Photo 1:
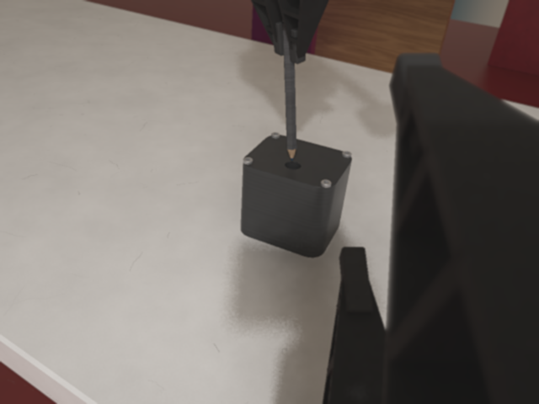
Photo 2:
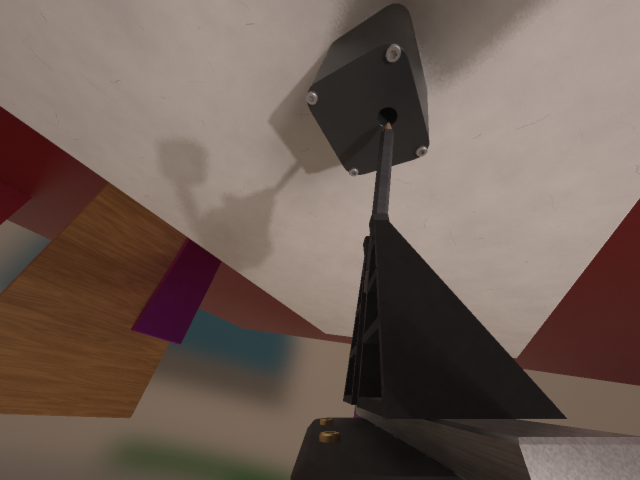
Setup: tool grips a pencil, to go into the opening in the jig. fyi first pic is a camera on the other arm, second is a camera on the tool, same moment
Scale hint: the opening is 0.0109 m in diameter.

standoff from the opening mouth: 3.7 mm
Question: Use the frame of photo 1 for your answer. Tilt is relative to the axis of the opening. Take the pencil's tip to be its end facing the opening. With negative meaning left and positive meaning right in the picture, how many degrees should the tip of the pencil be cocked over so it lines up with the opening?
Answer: -7°
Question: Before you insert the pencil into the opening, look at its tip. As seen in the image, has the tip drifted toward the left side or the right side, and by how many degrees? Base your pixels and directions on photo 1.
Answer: The right side, 7 degrees
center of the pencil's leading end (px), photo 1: (292, 160)
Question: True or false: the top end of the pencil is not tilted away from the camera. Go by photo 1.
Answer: False
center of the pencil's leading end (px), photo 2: (388, 121)
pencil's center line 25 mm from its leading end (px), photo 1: (291, 125)
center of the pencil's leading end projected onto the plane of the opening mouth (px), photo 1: (291, 165)
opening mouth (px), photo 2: (387, 117)
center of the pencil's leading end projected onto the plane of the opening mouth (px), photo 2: (388, 118)
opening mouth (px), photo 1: (292, 165)
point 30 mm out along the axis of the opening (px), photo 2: (382, 150)
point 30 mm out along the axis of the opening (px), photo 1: (297, 124)
